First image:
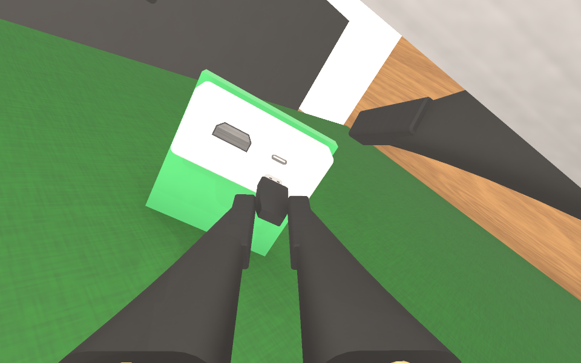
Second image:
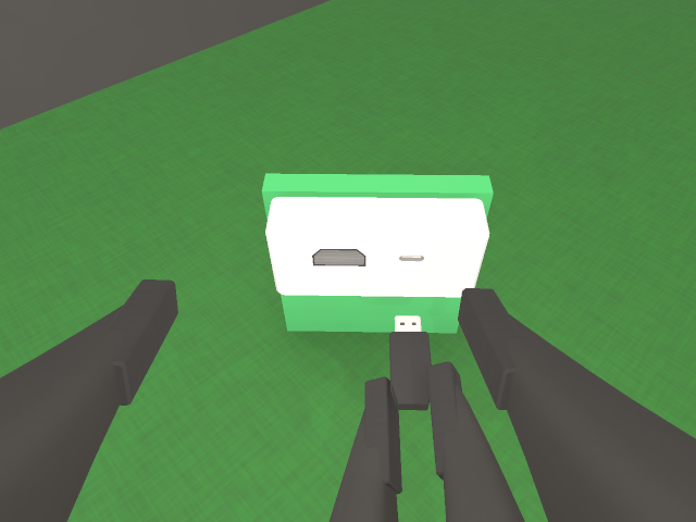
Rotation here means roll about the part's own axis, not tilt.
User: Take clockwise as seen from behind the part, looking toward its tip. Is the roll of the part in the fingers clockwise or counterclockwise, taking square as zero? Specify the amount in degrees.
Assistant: Clockwise, 25.9 degrees
